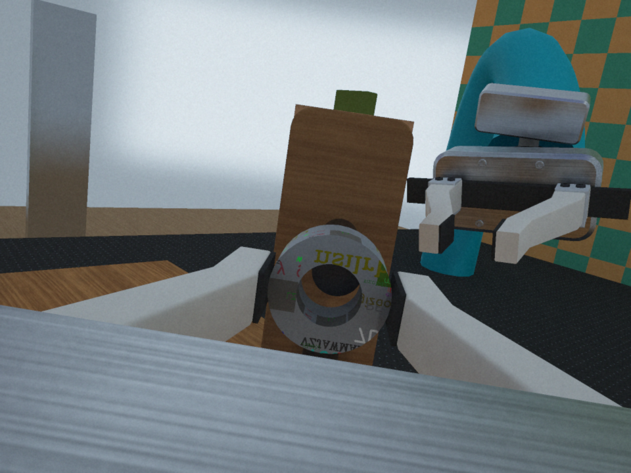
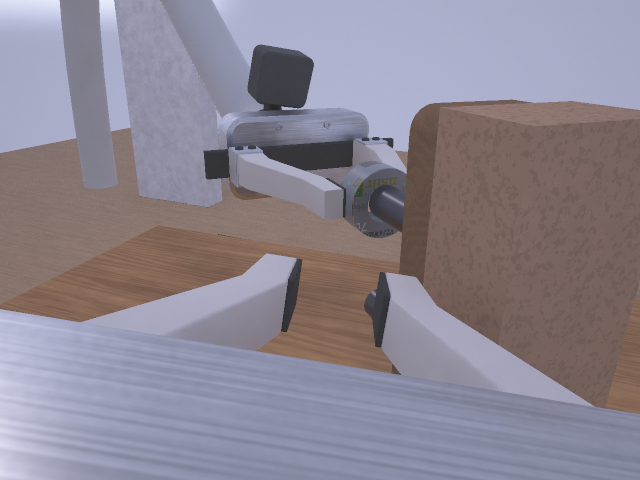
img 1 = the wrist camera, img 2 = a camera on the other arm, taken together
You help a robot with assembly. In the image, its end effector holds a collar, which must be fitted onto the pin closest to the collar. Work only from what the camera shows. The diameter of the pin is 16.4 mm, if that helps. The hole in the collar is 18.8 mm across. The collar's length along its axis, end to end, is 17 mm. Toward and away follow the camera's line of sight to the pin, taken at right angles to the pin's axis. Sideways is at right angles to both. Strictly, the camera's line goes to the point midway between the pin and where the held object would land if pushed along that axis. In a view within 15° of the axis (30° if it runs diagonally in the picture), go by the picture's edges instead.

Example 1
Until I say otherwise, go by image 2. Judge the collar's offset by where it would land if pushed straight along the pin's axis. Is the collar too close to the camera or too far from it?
Too far
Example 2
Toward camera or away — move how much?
2.6 mm toward the camera.
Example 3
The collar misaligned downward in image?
Yes
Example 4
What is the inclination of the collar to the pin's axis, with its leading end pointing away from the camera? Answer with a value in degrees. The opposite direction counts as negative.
0
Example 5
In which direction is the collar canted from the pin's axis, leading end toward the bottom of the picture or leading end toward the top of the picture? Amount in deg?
0 deg
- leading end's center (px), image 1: (330, 279)
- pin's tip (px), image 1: (337, 271)
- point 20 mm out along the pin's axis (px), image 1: (336, 291)
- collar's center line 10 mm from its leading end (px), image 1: (329, 288)
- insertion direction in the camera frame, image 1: [0.06, -0.20, 0.98]
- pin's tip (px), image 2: (384, 201)
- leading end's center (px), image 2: (385, 204)
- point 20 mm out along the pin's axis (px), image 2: (365, 190)
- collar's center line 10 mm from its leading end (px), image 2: (375, 198)
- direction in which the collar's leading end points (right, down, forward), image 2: [0.38, 0.35, -0.86]
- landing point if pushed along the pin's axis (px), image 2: (387, 205)
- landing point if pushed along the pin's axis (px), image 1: (330, 277)
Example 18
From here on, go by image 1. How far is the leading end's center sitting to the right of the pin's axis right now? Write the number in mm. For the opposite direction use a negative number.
-1.9
